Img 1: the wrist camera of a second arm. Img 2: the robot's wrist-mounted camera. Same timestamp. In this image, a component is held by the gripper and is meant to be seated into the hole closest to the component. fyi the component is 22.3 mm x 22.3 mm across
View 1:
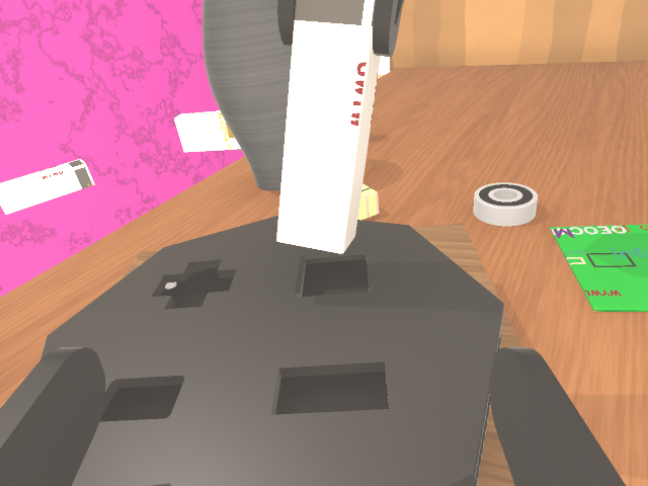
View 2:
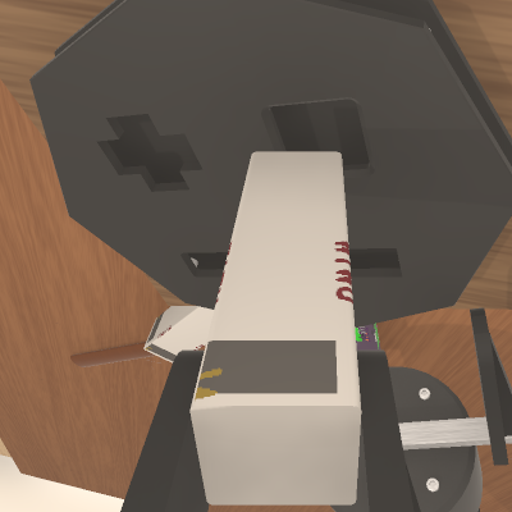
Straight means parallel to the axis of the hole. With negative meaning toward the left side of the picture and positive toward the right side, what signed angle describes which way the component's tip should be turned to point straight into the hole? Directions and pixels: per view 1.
+14°

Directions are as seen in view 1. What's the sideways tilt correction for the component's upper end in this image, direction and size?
Left, 14°

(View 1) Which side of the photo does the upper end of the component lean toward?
The right.

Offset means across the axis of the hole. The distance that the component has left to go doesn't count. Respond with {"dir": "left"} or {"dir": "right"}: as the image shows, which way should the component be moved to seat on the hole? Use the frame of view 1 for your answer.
{"dir": "right"}

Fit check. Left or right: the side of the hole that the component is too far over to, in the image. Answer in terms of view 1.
Left

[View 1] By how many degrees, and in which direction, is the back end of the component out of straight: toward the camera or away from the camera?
12°, away from the camera

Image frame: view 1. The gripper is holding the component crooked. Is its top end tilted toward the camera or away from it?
away

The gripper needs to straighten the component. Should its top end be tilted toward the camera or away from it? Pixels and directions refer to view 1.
toward

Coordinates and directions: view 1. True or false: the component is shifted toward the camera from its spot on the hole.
True
